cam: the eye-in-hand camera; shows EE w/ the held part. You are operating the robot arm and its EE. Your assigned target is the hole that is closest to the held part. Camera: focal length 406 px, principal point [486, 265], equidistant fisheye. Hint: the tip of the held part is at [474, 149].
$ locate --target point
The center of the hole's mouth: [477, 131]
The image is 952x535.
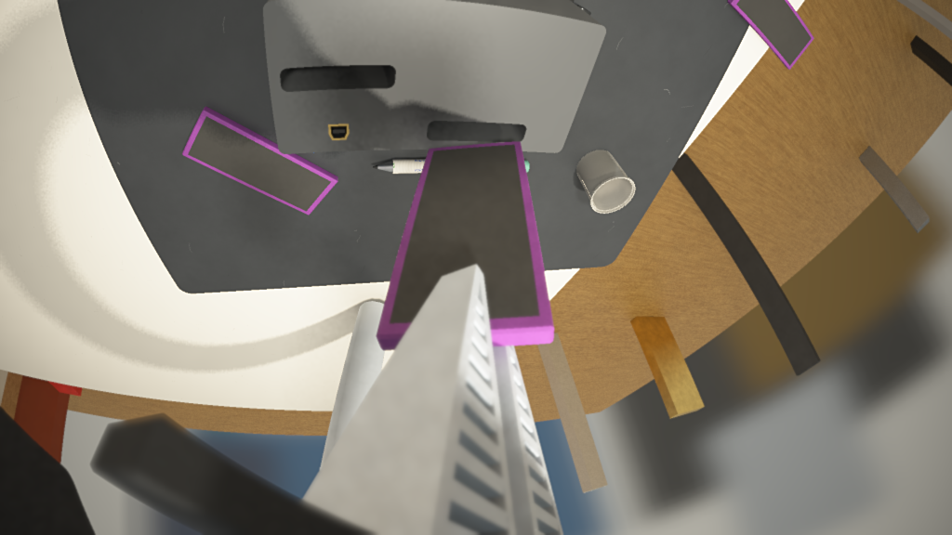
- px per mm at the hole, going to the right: 1.8
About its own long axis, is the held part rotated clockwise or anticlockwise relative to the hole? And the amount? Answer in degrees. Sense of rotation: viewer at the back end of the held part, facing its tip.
14.4 deg anticlockwise
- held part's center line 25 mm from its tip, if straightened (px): [484, 179]
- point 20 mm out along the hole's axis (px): [485, 153]
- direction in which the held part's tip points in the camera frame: [0.00, -0.63, 0.77]
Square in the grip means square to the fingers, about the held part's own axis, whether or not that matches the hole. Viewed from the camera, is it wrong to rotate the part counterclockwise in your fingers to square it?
No
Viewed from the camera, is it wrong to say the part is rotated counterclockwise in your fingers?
Yes
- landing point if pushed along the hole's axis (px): [471, 141]
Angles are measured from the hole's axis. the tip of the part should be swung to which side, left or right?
left
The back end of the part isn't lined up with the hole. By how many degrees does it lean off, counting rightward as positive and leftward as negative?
-8.2°
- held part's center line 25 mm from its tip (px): [473, 169]
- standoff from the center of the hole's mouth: 7.9 mm
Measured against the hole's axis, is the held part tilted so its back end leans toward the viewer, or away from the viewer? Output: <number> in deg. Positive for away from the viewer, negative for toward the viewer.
-17.3
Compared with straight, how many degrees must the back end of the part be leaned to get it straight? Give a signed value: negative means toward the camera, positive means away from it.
+17.3°
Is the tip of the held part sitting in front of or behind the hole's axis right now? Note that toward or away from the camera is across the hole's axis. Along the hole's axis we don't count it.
behind
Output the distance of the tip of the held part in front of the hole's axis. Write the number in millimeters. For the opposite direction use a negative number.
-5.1
